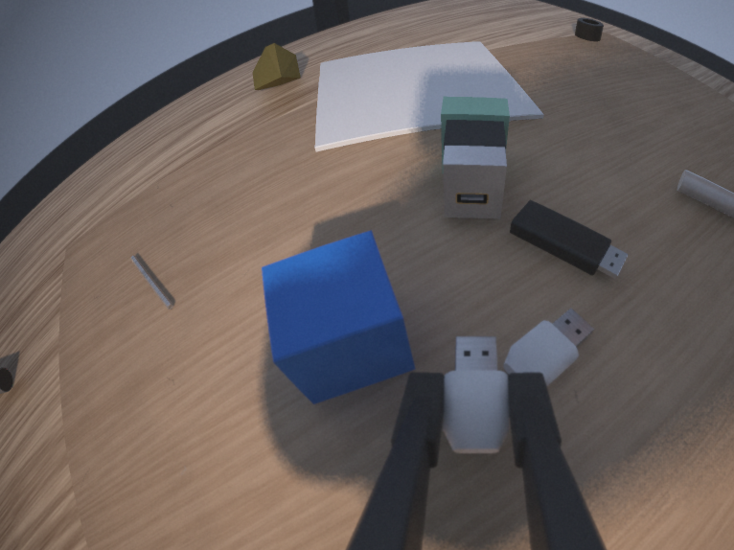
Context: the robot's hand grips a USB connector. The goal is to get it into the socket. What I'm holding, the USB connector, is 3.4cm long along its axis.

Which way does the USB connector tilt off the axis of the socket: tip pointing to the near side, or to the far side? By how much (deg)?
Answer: 1 degree to the near side

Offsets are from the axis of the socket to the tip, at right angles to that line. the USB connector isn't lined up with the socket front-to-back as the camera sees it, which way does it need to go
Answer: back, away from the camera

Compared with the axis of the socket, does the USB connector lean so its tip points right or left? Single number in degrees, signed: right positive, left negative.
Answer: 0

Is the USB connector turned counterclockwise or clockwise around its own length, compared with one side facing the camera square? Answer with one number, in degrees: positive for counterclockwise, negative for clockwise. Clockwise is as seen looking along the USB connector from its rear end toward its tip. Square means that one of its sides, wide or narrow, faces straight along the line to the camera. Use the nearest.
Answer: 0

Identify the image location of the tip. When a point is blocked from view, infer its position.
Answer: [476, 339]

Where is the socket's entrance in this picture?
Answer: [472, 198]

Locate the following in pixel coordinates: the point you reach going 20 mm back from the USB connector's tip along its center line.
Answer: [476, 402]

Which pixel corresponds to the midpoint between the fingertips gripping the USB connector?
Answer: [476, 386]

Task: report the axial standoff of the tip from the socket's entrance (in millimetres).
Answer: 69.3

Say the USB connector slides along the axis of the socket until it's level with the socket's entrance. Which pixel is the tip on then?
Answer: [476, 187]

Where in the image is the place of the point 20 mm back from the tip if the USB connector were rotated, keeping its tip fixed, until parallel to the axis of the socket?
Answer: [476, 402]
